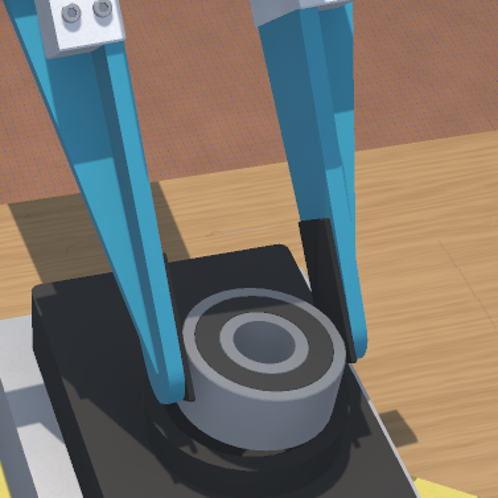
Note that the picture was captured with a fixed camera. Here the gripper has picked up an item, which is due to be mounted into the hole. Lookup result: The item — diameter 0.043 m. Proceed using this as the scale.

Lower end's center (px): (253, 391)
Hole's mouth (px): (247, 392)
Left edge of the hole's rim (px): (165, 383)
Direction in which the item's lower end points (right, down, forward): [-0.12, 0.73, 0.68]
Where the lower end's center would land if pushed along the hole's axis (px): (252, 397)
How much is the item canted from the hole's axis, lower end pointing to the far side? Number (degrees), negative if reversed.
-2.6
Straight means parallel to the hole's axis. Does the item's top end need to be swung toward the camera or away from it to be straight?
The top end needs to be swung toward the camera.
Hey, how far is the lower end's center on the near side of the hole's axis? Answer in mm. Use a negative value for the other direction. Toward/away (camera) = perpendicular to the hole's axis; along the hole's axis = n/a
2
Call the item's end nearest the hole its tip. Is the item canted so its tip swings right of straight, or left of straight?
Left
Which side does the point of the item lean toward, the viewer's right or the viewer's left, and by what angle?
The viewer's left, 4.6°
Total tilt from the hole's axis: 5.3°
